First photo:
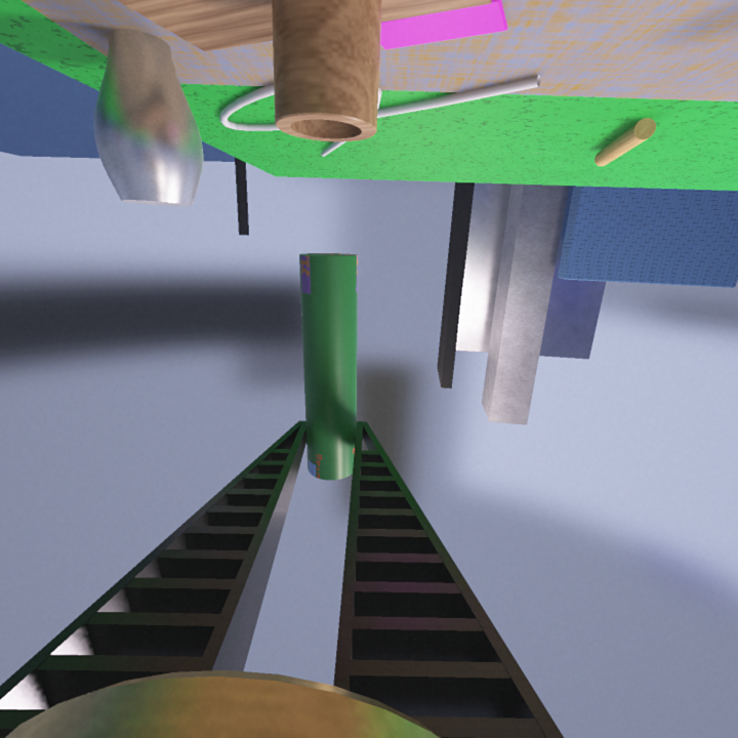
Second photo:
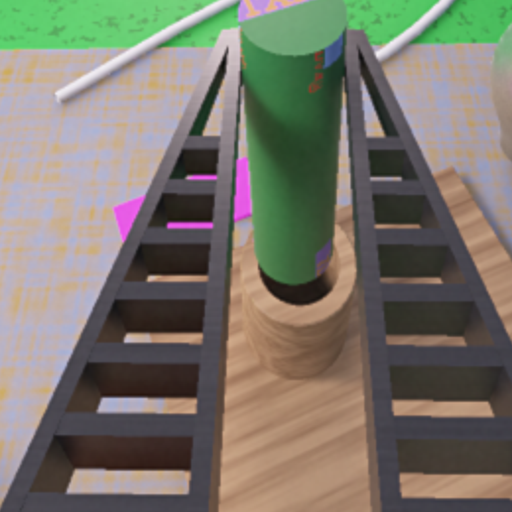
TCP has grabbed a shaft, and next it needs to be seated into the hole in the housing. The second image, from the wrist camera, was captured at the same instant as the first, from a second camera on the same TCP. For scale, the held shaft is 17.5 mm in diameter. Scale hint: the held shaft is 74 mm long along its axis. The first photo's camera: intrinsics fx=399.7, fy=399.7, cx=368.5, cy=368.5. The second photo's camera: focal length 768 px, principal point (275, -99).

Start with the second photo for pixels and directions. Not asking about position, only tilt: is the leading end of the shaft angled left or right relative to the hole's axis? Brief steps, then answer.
Leading end at (293, 243)
50 mm back along its center line: (293, 103)
If it were straight, that would be at (300, 109)
The difference has a component of 7.8 px left
At about 5.63 px/mm, that's 7.8 / 5.63 = 1.4 mm
Its back end leans asin(1.4 / 50) = 2° that way, so its leading end points right
Answer: right
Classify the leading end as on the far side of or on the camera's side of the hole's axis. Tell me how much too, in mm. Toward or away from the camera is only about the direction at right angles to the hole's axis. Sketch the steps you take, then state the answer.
The second photo: leading end at (293, 243), hole at (299, 263)
The first photo: leading end at (328, 254), hole at (326, 129)
Let g be the gap along the axis, d the offset away from the second photo's camera, and s the offset to the right in the second photo
s ≈ -1.5 mm
In the second photo it looks 3.7 mm out along the axis: 0.42 g + 0.91 d + 0.01 s = 3.7
In the first photo it looks 32.3 mm out along the axis: 0.97 g + 0.22 d + 0.01 s = 32.3
Solving: g = 36.2 mm, d = -12.6 mm
Answer: 12.6 mm to the camera's side
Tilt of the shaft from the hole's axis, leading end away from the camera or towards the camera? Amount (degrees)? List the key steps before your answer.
Leading end at (293, 243)
50 mm back along its center line: (293, 103)
If it were straight, that would be at (300, 109)
The difference has a component of 5.1 px away from the camera
At about 4.76 px/mm, that's 5.1 / 4.76 = 1.1 mm
Its back end leans asin(1.1 / 50) = 1° that way, so its leading end points towards the camera
Answer: 1 degree towards
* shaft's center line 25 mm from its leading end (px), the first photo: (329, 335)
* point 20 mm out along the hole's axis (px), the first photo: (325, 200)
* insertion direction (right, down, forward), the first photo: [0.04, -0.95, -0.30]
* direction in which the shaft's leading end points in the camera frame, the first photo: [0.02, -0.95, -0.32]
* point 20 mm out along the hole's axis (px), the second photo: (301, 225)
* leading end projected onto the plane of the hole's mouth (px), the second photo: (290, 313)
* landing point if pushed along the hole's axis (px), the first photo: (330, 118)
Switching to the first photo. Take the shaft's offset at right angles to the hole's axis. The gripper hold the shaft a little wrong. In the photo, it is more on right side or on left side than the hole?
Right side
